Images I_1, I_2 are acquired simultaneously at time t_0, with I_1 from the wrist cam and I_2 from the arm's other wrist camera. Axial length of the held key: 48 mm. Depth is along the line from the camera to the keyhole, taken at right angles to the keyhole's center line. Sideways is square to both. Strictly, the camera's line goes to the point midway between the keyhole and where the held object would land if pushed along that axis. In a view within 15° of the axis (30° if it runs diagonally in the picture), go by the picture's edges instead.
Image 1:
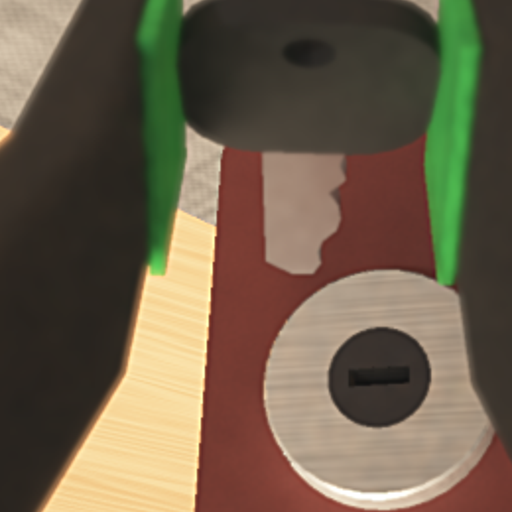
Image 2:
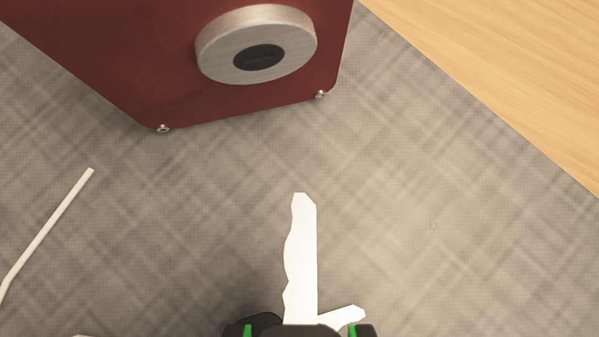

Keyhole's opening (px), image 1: (379, 376)
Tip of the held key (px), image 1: (302, 264)
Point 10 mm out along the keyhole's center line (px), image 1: (366, 344)
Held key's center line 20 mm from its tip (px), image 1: (305, 179)
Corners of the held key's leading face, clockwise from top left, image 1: (292, 255), (313, 256), (312, 273), (291, 273)
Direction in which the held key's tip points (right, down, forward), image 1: [-0.02, 0.54, 0.84]
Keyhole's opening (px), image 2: (259, 58)
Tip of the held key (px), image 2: (299, 193)
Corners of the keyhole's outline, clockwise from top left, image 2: (243, 59), (273, 52), (274, 57), (244, 63)
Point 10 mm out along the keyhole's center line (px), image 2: (267, 94)
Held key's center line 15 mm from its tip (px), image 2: (299, 260)
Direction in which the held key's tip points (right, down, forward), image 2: [0.00, -0.96, 0.27]
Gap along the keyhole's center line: 36 mm
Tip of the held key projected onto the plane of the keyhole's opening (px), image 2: (267, 51)
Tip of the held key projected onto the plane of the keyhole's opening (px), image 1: (361, 394)

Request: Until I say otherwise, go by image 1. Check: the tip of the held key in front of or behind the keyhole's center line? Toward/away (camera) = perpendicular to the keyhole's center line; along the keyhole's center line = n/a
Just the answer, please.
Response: In front

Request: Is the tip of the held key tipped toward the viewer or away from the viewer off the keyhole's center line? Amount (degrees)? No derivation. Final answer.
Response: Away, 9°

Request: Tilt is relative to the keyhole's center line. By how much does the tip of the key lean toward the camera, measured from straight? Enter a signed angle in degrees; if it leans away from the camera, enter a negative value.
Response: -9°

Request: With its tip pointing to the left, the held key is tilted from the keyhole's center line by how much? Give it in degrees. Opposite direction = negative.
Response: 10

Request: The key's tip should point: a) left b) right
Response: b

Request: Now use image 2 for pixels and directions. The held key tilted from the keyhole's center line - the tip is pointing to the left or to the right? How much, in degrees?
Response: Right, 13°
